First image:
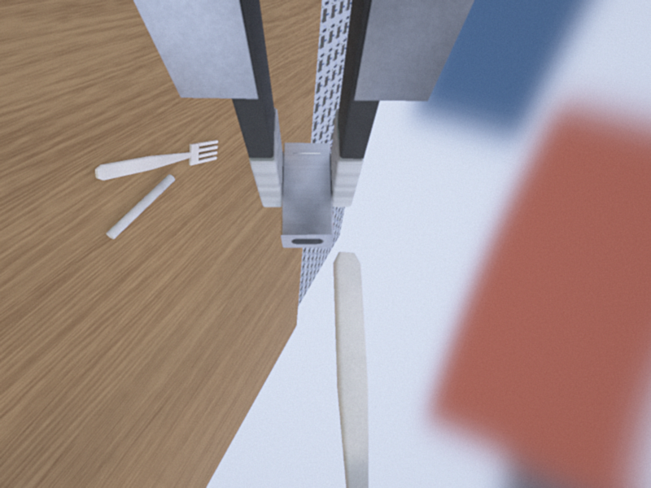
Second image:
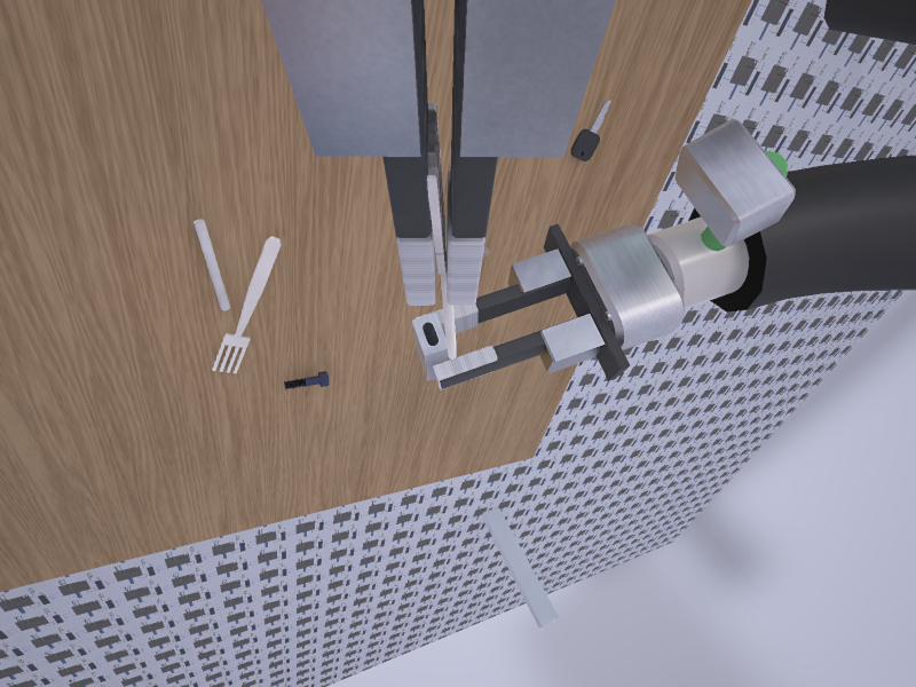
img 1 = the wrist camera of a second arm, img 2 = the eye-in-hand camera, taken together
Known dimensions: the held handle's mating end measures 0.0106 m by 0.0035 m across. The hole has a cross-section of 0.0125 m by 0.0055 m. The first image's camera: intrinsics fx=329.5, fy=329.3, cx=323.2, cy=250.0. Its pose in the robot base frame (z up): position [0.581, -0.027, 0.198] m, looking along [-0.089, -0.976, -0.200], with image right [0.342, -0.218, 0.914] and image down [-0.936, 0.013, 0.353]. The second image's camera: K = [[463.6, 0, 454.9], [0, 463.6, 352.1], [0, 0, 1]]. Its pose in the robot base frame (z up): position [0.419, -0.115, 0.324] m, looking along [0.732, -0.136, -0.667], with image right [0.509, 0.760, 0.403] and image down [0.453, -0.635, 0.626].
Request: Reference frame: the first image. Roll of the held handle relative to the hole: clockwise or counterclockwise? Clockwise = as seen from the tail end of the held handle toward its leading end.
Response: clockwise
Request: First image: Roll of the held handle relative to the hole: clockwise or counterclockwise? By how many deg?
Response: clockwise, 19°
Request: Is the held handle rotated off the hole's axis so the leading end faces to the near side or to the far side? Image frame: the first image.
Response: near side
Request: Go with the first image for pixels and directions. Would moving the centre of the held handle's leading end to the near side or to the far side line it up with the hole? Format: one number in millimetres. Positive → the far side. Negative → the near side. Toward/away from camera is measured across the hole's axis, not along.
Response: 5.1
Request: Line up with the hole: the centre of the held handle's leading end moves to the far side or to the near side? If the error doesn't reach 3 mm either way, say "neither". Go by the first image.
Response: far side
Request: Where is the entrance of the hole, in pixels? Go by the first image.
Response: [307, 241]
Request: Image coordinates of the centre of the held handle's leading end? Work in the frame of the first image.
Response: [346, 253]
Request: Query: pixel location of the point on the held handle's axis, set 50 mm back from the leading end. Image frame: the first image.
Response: [353, 405]
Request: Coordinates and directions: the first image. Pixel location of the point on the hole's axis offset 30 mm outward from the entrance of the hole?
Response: [308, 320]
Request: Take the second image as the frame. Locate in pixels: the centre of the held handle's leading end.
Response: [452, 351]
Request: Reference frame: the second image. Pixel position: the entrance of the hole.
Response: [430, 334]
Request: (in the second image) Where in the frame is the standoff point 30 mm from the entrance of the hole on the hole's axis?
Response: [428, 306]
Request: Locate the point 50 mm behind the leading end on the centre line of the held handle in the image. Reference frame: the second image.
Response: [447, 304]
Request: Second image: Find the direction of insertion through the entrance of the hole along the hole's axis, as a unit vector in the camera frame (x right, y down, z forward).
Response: [-0.02, 0.34, 0.94]
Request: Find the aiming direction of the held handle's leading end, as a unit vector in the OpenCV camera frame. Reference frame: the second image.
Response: [0.03, 0.32, 0.95]
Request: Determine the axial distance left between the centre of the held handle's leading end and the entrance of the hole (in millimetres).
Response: 7.1 mm
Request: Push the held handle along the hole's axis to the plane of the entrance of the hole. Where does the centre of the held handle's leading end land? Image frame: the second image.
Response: [452, 356]
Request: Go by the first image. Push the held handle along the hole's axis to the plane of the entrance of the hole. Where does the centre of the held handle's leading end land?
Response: [345, 234]
